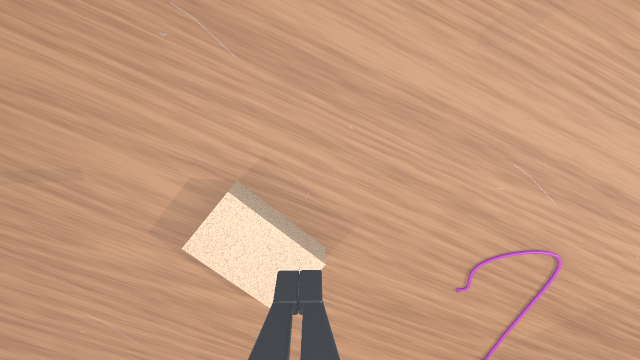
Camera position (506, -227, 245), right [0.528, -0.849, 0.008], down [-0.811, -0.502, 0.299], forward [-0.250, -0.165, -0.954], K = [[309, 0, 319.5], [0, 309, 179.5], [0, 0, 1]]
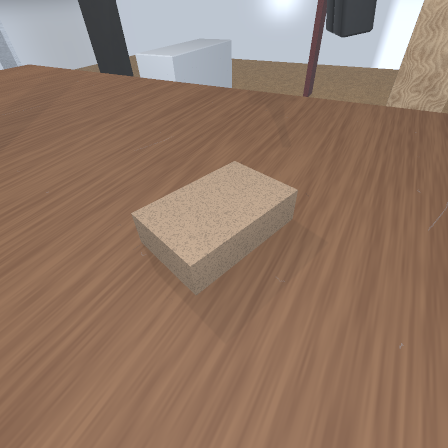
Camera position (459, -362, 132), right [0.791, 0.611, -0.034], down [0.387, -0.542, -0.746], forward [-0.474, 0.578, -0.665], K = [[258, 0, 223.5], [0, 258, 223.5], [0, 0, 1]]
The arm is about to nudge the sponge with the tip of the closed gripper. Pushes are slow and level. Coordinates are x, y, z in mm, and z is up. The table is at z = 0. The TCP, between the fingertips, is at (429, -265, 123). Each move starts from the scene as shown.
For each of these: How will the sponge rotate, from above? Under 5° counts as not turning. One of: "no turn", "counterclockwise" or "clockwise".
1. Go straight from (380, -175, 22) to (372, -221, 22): no turn
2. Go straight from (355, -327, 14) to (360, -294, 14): no turn
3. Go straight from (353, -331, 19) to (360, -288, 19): no turn
